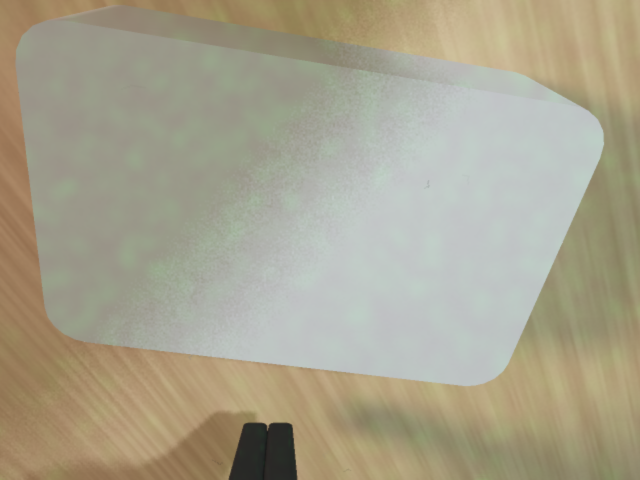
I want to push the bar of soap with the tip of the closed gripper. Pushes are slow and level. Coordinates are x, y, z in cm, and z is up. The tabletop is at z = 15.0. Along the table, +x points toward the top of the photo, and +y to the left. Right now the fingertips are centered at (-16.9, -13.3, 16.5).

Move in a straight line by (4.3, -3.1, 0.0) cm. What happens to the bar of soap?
It slides, and turns counterclockwise by about 25° (seen from above).
